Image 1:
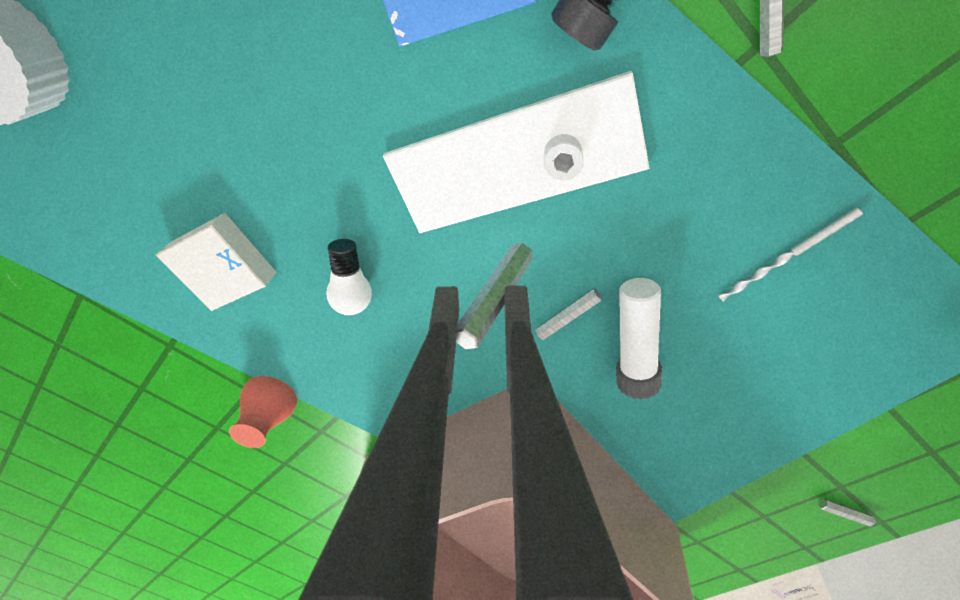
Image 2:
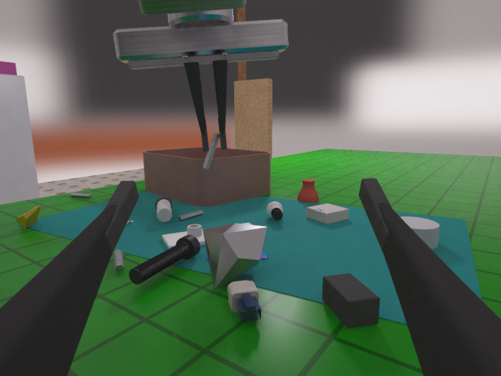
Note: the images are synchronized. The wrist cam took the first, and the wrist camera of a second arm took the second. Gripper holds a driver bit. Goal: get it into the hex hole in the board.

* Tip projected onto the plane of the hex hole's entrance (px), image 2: [207, 224]
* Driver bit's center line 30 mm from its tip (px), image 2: [215, 138]
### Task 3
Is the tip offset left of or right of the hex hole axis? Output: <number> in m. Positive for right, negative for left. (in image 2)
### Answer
0.012
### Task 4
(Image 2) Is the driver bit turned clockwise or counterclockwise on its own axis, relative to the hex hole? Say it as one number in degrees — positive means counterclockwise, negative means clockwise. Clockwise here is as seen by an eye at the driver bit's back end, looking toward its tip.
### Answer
-18.3
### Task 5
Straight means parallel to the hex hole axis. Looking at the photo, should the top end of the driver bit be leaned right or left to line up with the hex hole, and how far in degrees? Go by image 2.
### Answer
Left, 20.5°
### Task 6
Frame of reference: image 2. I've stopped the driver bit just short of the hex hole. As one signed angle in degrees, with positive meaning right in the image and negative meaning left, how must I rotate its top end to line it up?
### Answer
-20.5°
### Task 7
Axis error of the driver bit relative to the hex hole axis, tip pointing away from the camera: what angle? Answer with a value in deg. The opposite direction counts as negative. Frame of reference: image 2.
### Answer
-7.2
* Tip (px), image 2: [205, 168]
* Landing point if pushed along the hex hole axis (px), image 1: [527, 172]
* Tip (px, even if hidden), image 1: [522, 251]
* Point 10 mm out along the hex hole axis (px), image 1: [564, 173]
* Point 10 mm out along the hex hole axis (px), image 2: [193, 215]
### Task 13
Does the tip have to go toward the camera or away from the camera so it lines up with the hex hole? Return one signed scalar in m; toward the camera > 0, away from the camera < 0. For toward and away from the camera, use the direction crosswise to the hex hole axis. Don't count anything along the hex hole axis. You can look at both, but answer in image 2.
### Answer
0.003
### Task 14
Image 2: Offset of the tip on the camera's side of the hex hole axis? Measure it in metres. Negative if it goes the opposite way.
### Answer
-0.003
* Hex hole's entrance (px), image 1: [563, 162]
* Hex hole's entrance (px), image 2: [194, 226]
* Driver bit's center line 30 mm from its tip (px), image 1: [473, 326]
